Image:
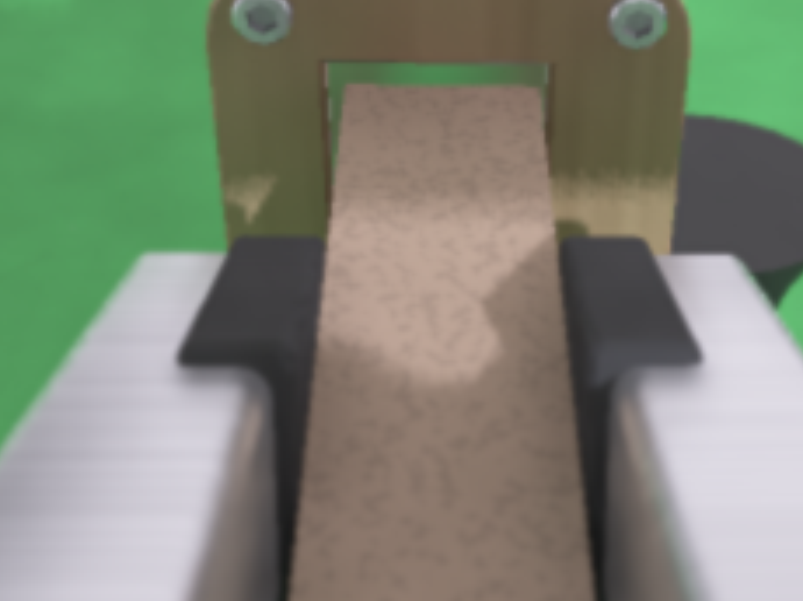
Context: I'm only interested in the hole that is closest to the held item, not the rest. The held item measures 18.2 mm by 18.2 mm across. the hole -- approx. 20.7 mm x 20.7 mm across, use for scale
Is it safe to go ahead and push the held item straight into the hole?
Yes. It's lined up and straight, so slide it straight in.
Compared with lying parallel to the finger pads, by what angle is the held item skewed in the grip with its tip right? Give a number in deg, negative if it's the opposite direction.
0
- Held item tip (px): (442, 168)
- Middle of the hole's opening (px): (437, 163)
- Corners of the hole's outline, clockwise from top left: (325, 66), (548, 68), (540, 251), (335, 251)
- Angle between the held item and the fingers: 19 degrees
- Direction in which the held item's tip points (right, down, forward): [-0.06, -0.60, 0.80]
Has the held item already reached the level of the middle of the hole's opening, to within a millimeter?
Yes
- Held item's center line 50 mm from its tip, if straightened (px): (443, 535)
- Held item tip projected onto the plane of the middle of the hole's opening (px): (442, 167)
